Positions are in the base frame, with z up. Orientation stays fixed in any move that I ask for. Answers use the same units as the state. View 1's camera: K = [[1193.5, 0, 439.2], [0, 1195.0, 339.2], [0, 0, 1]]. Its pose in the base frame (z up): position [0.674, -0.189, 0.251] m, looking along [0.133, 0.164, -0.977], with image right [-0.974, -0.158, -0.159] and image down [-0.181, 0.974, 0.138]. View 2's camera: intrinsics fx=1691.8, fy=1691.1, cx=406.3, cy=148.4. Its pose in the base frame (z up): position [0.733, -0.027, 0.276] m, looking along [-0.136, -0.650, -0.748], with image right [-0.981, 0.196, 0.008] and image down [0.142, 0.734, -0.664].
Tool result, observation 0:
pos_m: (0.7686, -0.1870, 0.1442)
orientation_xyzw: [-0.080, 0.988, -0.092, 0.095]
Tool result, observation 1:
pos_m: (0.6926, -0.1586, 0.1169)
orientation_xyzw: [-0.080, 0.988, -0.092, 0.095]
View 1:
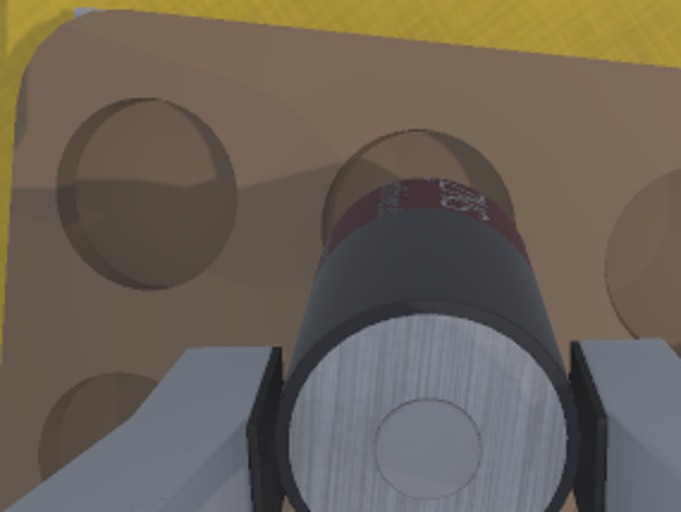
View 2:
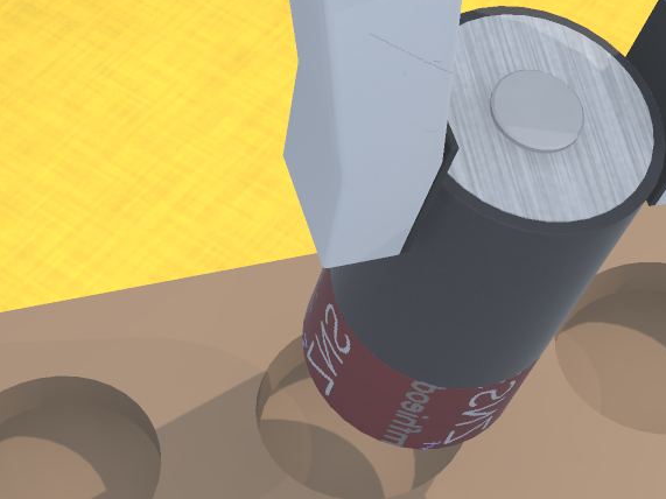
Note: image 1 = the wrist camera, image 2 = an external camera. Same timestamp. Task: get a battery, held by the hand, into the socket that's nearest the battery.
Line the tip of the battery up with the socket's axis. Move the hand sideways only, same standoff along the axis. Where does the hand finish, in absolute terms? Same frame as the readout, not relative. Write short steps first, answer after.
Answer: Now at (0.6926, -0.1586, 0.1169)
Move by (0.0064, -0.0060, 0.0000)
x: 0.6926 + 0.0064 = 0.6990
y: -0.1586 - 0.0060 = -0.1646
z: 0.1169 + 0.0000 = 0.1169
So: (0.6990, -0.1646, 0.1169)

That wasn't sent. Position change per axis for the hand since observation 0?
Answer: (-0.0760, 0.0284, -0.0273)

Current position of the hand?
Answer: (0.6926, -0.1586, 0.1169)

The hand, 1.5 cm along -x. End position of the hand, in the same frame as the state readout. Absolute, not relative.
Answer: (0.6776, -0.1586, 0.1169)
